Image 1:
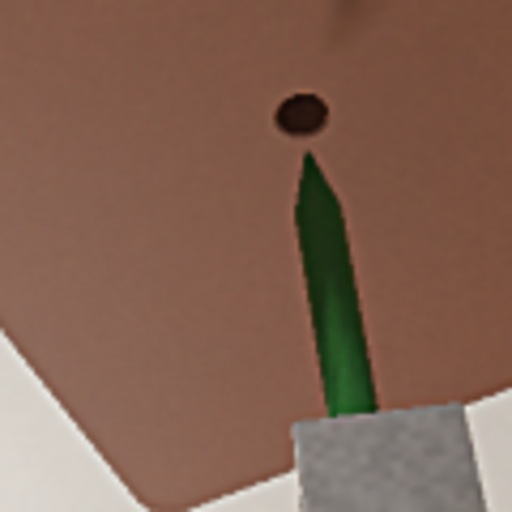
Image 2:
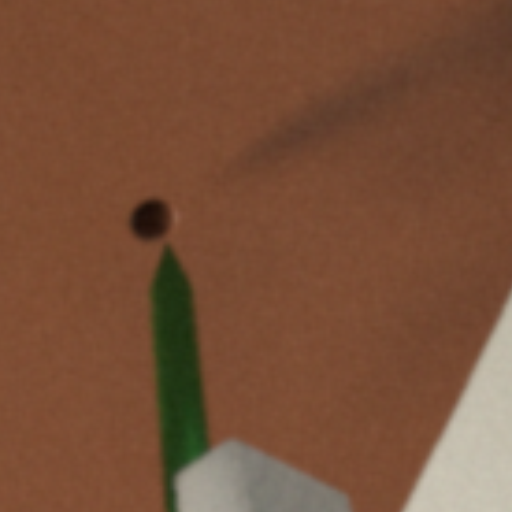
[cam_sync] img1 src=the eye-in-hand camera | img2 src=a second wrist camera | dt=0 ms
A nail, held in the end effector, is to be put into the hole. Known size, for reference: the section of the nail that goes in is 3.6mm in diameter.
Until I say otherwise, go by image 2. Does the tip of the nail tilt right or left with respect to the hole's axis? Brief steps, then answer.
Tip at [167, 245]
20 mm back along its center line: [184, 437]
If it were straight, that would be at [247, 372]
The difference has a component of 58.9 px left
At about 13.97 px/mm, that's 58.9 / 13.97 = 4.2 mm
Its tail end leans asin(4.2 / 20) = 12° that way, so its tip points right
=> Right
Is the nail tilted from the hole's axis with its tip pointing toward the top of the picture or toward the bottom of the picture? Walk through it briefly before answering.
Tip at [167, 245]
20 mm back along its center line: [184, 437]
If it were straight, that would be at [247, 372]
The difference has a component of 63.5 px toward the bottom of the picture
At about 11.64 px/mm, that's 63.5 / 11.64 = 5.5 mm
Its tail end leans asin(5.5 / 20) = 16° that way, so its tip points toward the top of the picture
=> Up
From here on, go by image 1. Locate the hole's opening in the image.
[302, 115]
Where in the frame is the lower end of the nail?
[307, 153]
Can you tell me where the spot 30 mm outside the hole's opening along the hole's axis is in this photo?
[349, 364]
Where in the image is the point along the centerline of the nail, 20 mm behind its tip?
[347, 379]
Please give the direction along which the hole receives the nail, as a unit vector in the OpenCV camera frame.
[0.11, -0.63, 0.77]
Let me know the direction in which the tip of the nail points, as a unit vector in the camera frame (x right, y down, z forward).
[0.00, -0.86, 0.52]
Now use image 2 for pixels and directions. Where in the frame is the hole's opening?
[153, 220]
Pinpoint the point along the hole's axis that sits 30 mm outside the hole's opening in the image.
[275, 413]
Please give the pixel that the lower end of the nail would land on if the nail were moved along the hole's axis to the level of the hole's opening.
[151, 220]
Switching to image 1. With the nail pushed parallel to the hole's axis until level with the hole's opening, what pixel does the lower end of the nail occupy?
[301, 116]
